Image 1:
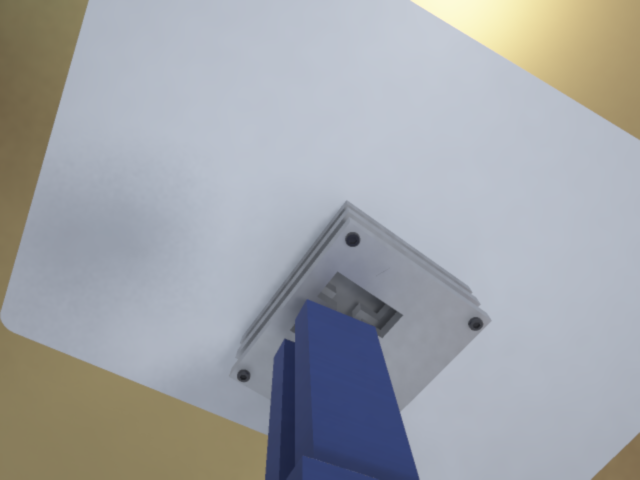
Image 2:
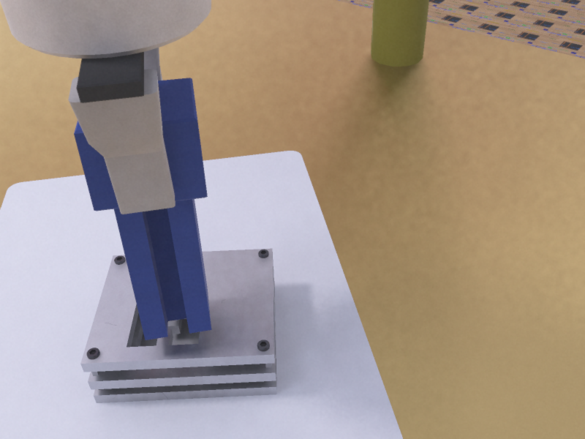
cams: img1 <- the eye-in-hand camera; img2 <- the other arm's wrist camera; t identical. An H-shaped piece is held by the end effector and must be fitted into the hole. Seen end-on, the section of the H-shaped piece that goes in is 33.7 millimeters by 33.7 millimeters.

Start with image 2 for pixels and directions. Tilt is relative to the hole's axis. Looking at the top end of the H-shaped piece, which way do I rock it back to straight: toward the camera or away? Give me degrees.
Toward the camera, 5°
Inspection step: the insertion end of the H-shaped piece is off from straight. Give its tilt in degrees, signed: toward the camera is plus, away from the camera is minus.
5°
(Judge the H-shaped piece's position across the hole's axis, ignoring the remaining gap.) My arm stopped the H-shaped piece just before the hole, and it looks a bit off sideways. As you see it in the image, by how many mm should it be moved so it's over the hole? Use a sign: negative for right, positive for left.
+6.2 mm
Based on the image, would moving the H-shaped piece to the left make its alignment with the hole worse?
No
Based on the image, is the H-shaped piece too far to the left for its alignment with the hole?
No
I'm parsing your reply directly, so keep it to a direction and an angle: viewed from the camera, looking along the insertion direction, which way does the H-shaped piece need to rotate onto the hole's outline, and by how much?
clockwise 9°
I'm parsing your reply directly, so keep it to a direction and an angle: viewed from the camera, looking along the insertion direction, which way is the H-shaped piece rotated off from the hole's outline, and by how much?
counterclockwise 9°
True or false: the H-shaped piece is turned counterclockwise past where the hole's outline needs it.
True
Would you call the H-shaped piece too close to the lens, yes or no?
Yes
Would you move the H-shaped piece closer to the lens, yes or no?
No
